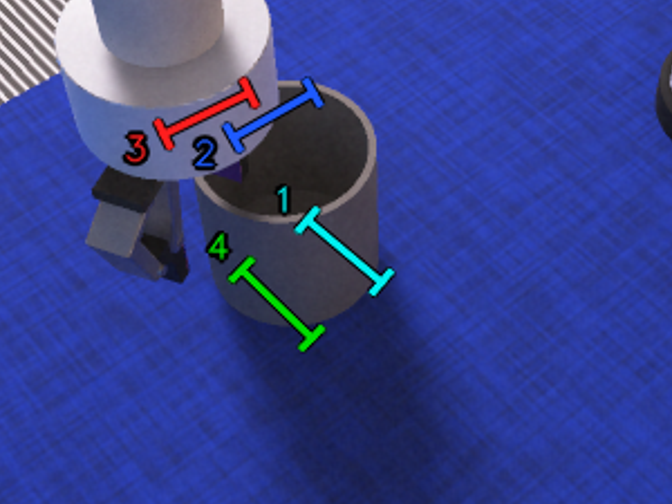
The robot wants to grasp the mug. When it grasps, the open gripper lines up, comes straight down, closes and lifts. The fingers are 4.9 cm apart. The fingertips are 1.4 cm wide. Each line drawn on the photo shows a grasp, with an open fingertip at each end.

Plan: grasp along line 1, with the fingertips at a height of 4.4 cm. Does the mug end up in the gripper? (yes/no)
yes
